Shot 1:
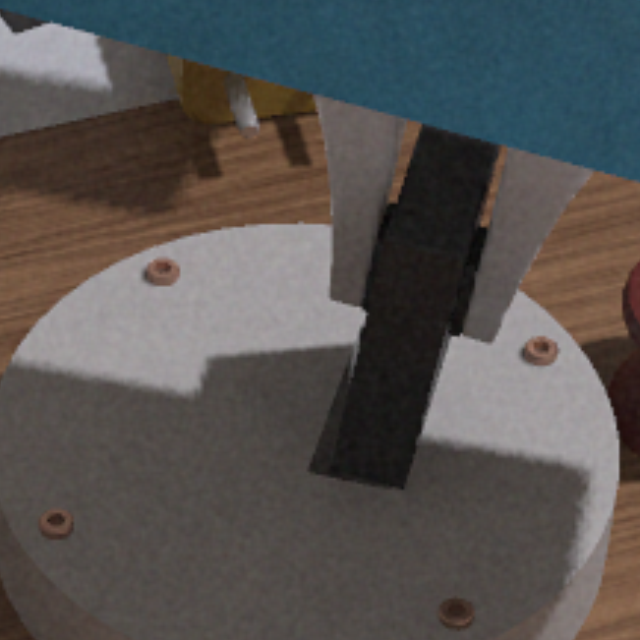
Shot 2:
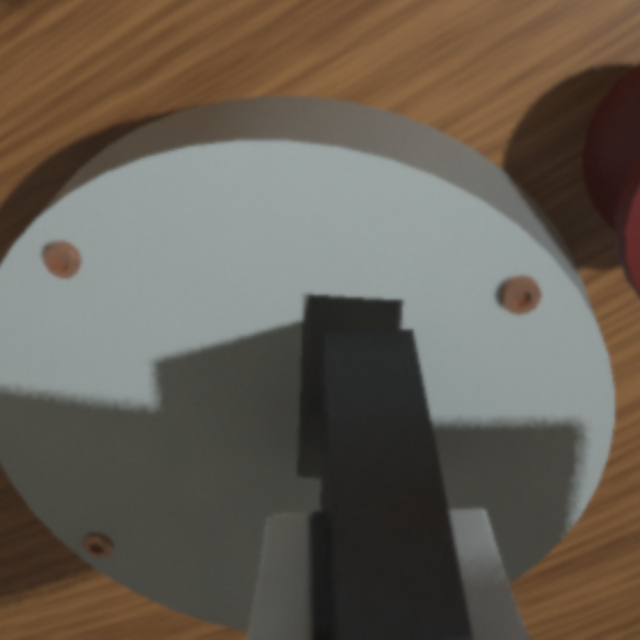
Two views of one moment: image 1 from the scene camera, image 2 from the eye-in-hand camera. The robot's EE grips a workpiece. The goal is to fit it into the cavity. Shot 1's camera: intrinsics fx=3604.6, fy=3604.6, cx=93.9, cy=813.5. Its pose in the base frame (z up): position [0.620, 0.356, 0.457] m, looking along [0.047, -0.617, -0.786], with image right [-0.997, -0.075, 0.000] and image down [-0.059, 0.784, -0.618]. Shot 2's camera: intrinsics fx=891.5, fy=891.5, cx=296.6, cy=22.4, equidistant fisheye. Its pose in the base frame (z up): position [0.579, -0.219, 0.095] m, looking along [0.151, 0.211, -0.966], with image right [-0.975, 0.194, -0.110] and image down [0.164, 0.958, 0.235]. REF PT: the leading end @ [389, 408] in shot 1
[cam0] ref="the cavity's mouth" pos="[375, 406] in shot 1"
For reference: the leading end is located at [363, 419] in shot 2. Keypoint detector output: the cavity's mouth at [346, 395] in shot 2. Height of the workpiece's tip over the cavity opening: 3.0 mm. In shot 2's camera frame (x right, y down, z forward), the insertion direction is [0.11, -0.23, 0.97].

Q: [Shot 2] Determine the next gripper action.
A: Tilt the workpiece's tail end 6° to the left, pivoting on its leading end. Move the workpiece 3 mm to the left and 3 mm nearer to the camera. Then guide it straight in.
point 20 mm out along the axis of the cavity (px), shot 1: [382, 329]
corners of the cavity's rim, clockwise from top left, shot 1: [361, 325], [442, 342], [391, 490], [306, 472]
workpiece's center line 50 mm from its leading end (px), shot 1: [437, 218]
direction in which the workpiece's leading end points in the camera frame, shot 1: [-0.10, 0.57, 0.81]
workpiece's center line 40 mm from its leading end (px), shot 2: [381, 601]
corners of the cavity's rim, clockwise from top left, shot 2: [303, 293], [403, 300], [385, 483], [297, 476]
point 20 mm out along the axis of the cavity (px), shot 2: [338, 473]
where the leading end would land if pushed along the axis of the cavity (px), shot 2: [364, 408]
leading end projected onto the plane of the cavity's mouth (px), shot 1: [388, 419]
